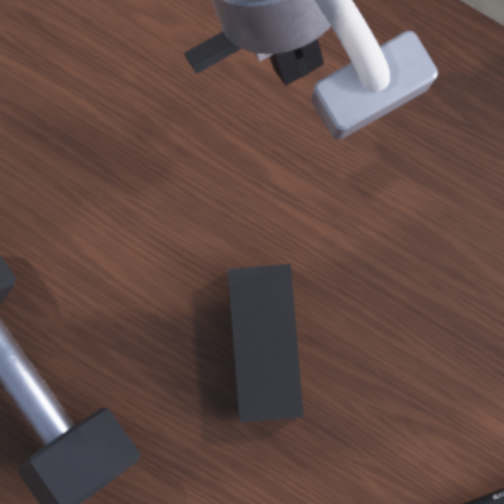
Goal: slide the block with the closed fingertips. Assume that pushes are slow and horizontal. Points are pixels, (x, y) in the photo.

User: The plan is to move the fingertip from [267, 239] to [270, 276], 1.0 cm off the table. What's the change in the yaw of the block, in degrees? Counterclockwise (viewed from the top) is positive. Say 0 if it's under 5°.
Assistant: 0
